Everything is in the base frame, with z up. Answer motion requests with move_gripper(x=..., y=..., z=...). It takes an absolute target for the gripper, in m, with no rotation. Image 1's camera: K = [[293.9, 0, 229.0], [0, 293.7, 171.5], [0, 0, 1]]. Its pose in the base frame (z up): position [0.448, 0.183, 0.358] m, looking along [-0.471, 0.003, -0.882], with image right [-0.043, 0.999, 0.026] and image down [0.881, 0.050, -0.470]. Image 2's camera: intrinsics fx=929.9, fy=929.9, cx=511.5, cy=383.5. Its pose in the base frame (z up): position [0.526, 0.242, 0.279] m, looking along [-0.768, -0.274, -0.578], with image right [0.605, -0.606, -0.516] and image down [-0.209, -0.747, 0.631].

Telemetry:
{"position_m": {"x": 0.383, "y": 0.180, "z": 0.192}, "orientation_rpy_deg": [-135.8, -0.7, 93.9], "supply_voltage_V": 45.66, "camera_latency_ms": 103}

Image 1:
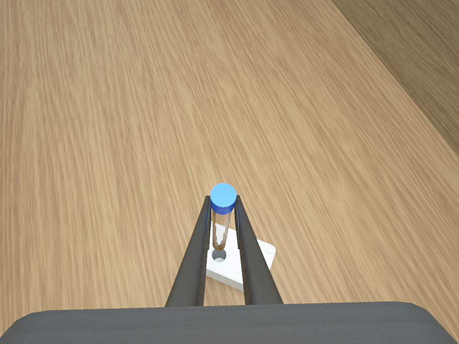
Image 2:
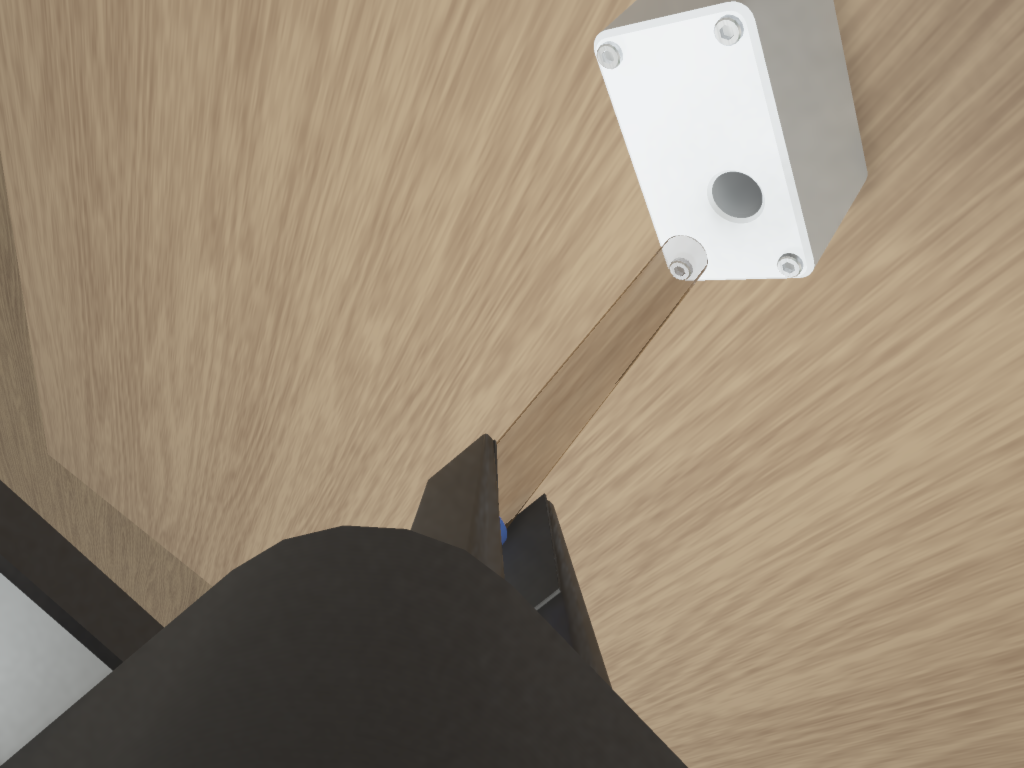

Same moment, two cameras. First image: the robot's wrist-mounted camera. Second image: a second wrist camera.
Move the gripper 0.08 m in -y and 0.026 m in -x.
move_gripper(x=0.357, y=0.100, z=0.192)
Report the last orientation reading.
[-135.8, -0.7, 93.9]
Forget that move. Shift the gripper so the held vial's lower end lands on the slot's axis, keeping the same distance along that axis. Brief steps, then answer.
Now at {"x": 0.383, "y": 0.180, "z": 0.192}
Move by {"x": 0.004, "y": 0.000, "z": 0.000}
x: 0.383 + 0.004 = 0.387
y: 0.180 + 0.000 = 0.180
z: 0.192 + 0.000 = 0.192
=> move_gripper(x=0.387, y=0.180, z=0.192)
